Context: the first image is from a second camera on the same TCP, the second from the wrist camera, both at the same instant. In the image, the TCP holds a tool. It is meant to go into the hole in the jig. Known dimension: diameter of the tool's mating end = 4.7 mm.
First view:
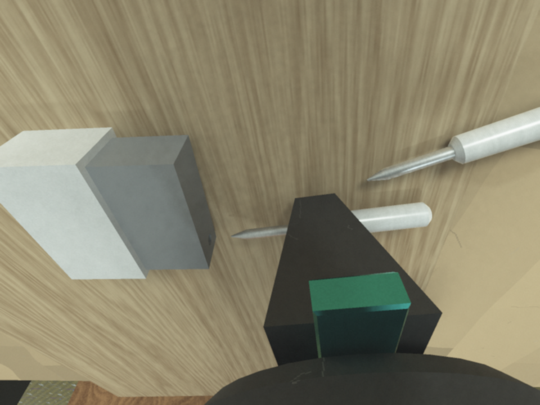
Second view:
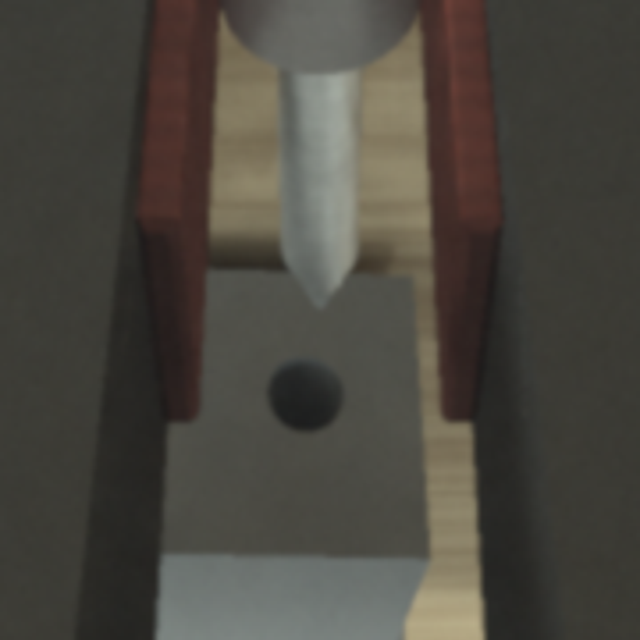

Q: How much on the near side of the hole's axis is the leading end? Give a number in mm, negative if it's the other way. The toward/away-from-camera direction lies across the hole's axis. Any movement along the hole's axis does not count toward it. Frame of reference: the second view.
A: -1.6

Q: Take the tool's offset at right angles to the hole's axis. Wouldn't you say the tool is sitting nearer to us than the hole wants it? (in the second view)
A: No

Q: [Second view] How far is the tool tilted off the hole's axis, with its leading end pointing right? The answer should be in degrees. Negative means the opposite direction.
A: 6

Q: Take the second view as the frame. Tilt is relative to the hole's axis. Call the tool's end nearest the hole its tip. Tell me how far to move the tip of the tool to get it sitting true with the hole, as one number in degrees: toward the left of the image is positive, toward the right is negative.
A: 6°

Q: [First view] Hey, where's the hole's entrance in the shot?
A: (209, 239)

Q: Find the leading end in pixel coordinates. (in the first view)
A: (231, 236)

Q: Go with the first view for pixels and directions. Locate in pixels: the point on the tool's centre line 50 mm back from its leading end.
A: (342, 223)

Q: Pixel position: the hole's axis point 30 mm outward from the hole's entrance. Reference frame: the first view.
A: (276, 238)

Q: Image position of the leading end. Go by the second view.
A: (319, 303)

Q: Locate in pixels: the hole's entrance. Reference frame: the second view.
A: (305, 393)

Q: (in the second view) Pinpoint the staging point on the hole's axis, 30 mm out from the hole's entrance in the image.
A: (361, 157)

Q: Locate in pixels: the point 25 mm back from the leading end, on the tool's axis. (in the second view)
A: (319, 73)

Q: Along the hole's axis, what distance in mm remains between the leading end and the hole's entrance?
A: 9.5 mm

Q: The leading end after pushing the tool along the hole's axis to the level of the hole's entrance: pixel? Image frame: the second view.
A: (304, 369)

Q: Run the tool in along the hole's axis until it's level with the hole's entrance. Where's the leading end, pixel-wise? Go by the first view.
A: (210, 236)

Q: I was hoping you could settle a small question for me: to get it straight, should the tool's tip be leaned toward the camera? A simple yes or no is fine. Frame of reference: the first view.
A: Yes

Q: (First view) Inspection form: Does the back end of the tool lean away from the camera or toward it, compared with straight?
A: The back end leans 4° toward the camera.

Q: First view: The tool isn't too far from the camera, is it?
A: Yes, it is.
